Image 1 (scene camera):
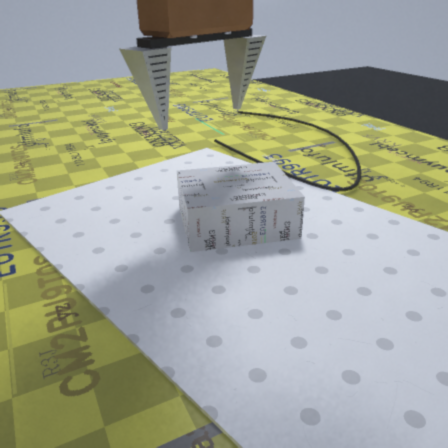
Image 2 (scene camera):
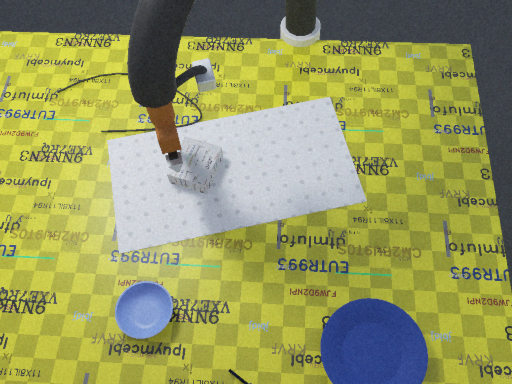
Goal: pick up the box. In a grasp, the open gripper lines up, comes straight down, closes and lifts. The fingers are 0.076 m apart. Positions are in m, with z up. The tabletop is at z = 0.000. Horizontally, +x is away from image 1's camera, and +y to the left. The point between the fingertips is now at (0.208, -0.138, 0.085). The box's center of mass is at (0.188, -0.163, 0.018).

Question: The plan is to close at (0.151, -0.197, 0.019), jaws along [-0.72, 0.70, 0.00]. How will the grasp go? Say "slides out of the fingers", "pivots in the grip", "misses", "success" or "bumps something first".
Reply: slides out of the fingers
